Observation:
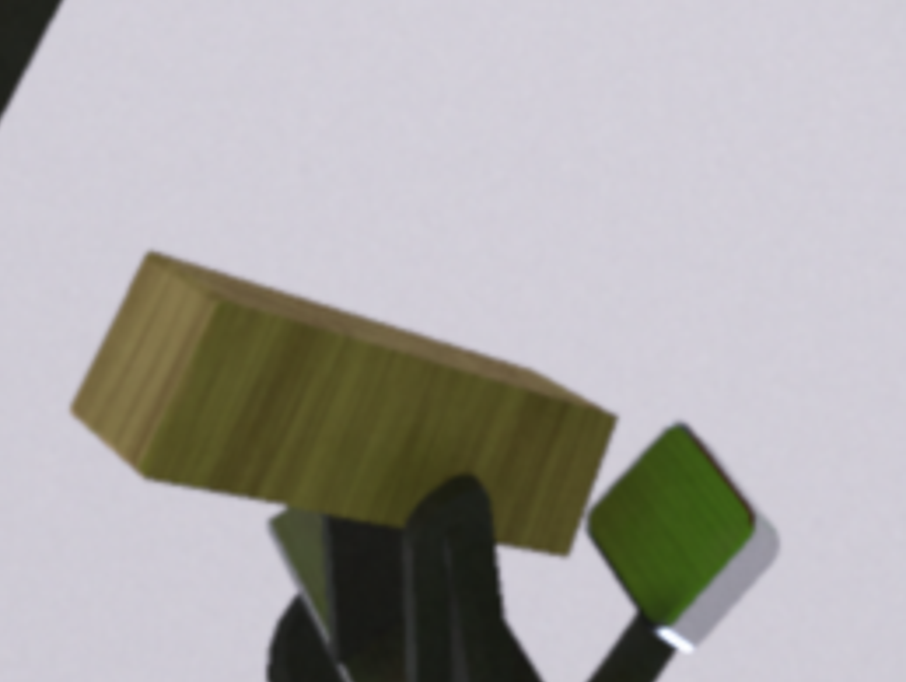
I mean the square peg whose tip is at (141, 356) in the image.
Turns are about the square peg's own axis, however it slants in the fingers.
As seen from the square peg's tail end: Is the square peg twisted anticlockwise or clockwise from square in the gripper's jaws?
Clockwise
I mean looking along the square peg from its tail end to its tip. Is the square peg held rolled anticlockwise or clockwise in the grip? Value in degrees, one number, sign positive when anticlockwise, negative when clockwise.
-21
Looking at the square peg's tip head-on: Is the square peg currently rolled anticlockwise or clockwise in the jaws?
Anticlockwise
